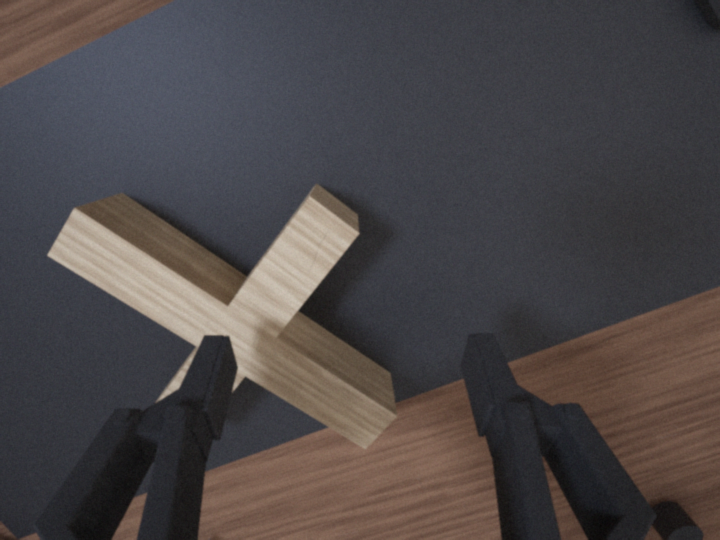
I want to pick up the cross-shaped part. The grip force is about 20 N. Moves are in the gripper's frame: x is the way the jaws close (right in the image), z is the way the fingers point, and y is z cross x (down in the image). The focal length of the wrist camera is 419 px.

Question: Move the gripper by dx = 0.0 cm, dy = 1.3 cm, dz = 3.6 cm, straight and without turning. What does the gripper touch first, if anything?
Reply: The cross-shaped part

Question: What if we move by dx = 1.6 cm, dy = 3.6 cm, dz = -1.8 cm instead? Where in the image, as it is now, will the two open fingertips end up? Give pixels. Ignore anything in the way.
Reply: [284, 450] and [499, 447]

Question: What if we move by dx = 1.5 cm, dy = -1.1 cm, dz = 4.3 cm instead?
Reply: [289, 253] and [483, 252]

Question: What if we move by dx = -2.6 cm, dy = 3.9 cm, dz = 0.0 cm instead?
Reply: [185, 414] and [384, 411]

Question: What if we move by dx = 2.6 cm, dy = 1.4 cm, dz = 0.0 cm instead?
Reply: [311, 374] and [526, 372]

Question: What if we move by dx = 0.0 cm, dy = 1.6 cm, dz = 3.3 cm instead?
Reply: [256, 317] and [441, 315]

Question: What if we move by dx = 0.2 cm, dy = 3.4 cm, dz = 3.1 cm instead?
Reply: [266, 346] and [441, 344]
